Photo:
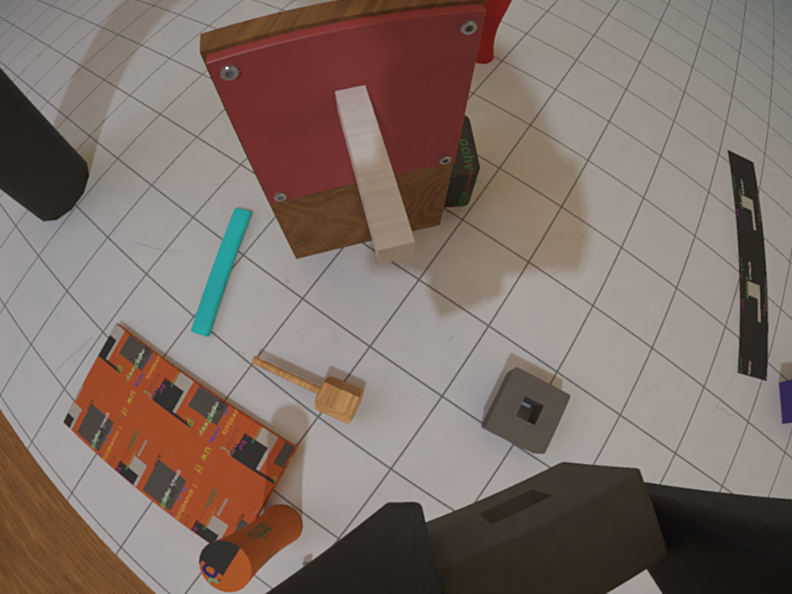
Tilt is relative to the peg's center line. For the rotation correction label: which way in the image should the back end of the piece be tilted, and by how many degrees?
Left, 6°

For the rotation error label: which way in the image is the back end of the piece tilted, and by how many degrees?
Right, 6°

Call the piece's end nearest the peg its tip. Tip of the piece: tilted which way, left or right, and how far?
6° to the left

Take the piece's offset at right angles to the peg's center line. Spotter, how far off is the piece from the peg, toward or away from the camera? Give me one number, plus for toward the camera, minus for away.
+34.6 mm

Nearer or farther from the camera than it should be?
nearer

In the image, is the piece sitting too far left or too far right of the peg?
Right

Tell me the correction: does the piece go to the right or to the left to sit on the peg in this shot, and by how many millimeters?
To the left, 9.3 millimeters

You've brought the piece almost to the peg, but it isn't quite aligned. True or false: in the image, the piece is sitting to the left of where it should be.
False
